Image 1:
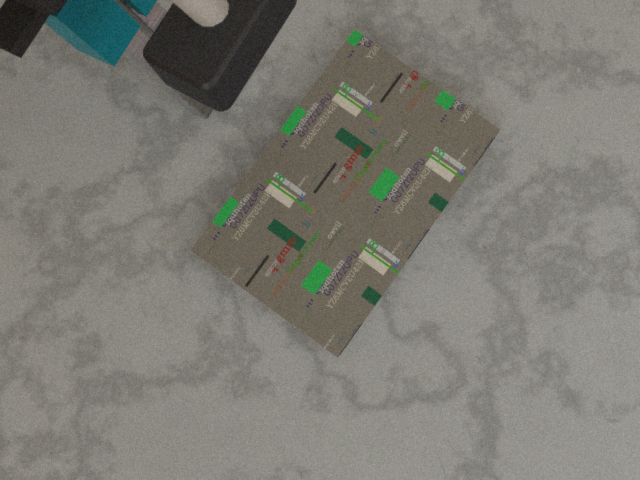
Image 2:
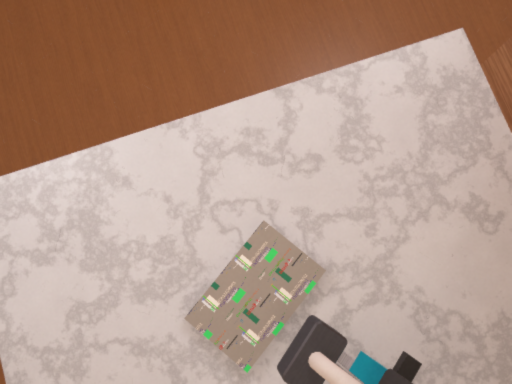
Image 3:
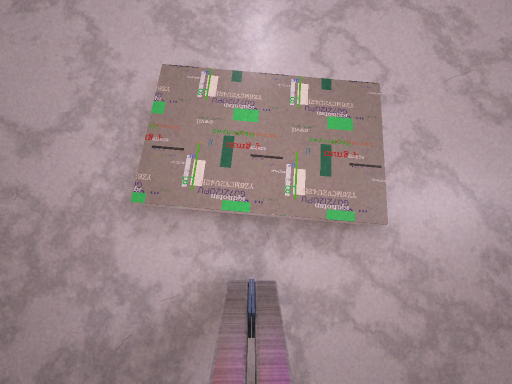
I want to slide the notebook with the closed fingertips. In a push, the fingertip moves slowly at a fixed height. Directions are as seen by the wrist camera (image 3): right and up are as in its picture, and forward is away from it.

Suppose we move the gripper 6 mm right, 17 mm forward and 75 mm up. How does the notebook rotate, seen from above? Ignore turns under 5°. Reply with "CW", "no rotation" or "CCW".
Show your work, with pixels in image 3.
The push goes from (251, 290) to (262, 155).
In image 3, it goes mostly up.
The center of mass is at (265, 142).
The push's line passes through the center of mass.
Pushing up, through the center of mass, slides it with almost no turn.
Answer: no rotation
